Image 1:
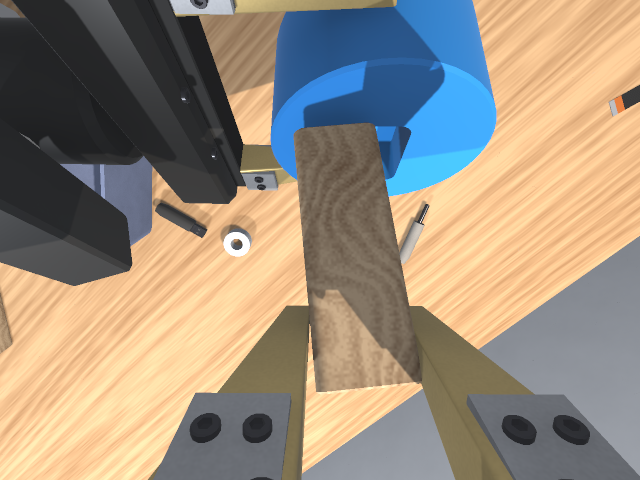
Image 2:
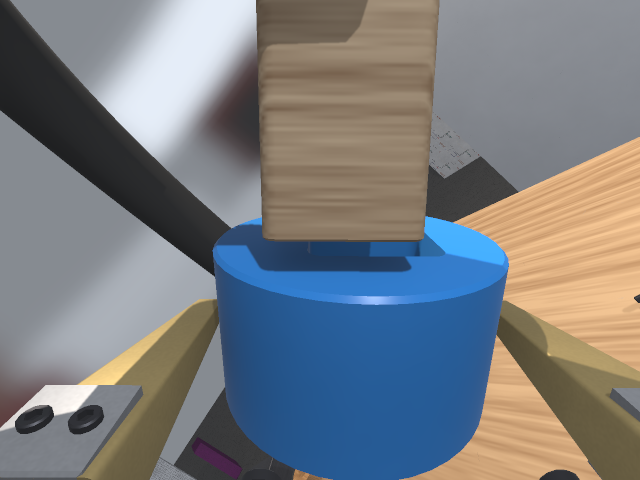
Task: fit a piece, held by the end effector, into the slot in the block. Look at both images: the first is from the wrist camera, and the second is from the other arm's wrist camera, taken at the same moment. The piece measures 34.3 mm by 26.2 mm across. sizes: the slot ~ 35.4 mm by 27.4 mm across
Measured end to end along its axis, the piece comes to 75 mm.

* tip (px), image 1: (332, 155)
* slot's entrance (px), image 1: (366, 156)
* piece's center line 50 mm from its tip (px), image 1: (351, 295)
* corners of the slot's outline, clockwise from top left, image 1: (333, 126), (414, 126), (393, 179), (330, 179)
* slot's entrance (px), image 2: (370, 240)
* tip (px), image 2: (340, 231)
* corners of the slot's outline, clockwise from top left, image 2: (310, 227), (419, 227), (450, 256), (306, 255)
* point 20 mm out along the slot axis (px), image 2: (374, 168)
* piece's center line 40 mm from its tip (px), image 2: (343, 50)
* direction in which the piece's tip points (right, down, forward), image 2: [-0.01, 0.98, 0.19]
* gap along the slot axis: 6 mm
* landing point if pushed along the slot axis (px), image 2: (339, 256)
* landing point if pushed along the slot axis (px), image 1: (332, 141)
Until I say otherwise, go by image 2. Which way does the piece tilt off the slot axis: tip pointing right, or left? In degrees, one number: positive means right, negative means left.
1
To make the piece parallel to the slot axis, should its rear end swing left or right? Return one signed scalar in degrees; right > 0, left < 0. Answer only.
1
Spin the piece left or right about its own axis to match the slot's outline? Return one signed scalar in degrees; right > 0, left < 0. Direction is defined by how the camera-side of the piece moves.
0
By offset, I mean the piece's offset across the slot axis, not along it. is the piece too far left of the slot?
yes
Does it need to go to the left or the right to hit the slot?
right
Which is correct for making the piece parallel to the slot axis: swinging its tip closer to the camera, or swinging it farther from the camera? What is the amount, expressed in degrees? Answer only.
farther, 6 deg
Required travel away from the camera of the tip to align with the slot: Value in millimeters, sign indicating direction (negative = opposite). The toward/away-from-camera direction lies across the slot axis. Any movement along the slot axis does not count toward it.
15
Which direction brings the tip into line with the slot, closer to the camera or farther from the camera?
farther
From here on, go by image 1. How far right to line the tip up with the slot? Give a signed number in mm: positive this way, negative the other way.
13
